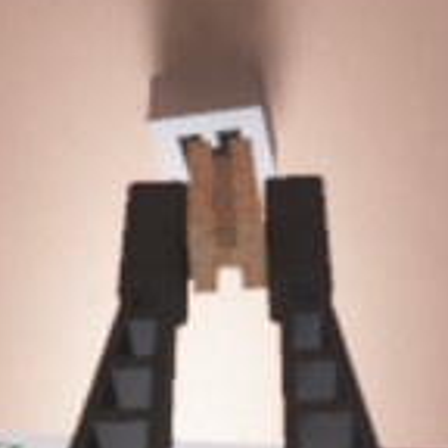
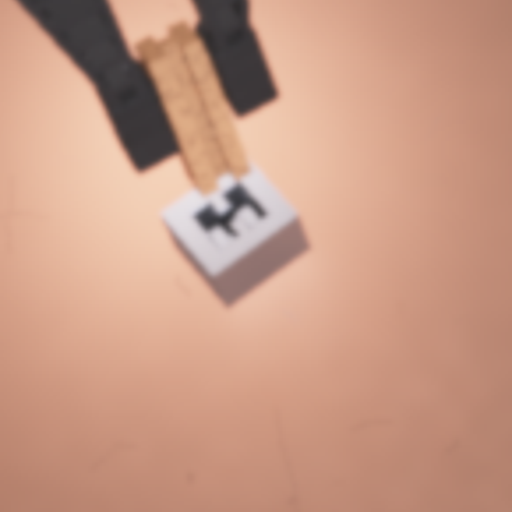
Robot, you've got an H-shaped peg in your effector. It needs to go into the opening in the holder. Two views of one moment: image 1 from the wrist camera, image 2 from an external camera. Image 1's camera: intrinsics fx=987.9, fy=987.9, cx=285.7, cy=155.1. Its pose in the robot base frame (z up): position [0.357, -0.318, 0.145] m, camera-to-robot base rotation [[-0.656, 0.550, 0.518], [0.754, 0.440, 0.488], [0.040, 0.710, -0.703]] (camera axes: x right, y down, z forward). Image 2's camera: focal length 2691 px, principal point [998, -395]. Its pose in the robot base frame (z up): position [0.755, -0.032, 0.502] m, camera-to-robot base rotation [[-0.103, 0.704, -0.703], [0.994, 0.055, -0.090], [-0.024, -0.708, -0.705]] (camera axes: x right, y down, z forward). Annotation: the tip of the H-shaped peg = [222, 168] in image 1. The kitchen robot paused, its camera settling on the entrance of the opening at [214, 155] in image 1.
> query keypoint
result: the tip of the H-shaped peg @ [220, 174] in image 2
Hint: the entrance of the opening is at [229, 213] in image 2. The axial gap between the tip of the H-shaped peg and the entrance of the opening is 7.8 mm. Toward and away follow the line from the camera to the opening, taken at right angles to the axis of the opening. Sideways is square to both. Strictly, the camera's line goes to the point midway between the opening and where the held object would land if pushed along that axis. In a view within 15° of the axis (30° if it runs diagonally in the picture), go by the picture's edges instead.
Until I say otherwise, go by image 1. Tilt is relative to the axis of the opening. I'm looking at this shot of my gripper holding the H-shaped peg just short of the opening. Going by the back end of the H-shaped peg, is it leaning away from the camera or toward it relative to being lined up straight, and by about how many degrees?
Toward the camera, 23°
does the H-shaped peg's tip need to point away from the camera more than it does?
no
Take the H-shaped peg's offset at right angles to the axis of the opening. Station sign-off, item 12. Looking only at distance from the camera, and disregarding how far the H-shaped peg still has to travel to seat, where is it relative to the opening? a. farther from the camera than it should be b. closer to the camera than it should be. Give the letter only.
b
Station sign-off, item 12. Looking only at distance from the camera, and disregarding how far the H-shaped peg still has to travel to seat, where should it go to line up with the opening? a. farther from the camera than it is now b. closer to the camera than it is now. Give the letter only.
a
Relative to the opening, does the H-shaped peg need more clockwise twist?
No.
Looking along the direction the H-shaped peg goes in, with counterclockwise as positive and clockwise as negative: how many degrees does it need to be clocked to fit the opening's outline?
8°
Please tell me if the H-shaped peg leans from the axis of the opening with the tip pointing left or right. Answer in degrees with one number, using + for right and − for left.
-1
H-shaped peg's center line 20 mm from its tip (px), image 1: [225, 217]
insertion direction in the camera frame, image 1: [-0.04, -0.71, 0.70]
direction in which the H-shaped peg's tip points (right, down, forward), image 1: [-0.08, -0.39, 0.92]
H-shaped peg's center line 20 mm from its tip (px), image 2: [189, 97]
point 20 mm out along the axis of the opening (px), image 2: [207, 160]
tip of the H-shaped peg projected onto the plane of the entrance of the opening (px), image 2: [228, 195]
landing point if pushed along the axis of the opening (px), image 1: [222, 137]
